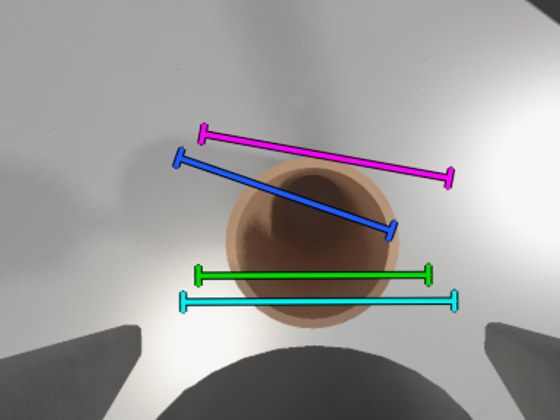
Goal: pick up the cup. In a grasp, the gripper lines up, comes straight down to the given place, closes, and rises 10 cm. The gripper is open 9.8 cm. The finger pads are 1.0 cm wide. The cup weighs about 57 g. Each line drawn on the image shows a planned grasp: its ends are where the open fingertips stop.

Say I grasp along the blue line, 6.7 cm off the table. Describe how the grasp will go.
It's held firmly, and lifts cleanly.
